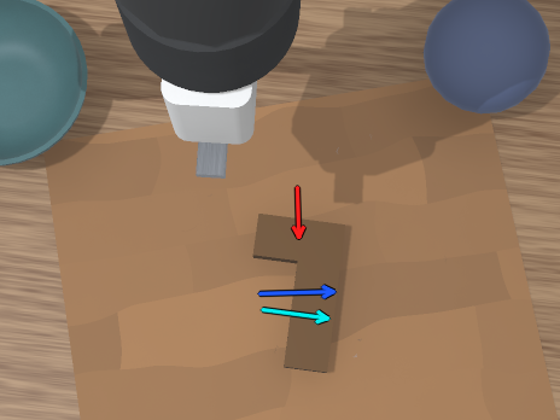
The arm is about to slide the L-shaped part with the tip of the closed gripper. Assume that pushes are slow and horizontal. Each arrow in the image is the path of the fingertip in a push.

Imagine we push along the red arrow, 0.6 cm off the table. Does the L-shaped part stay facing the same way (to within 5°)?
Yes
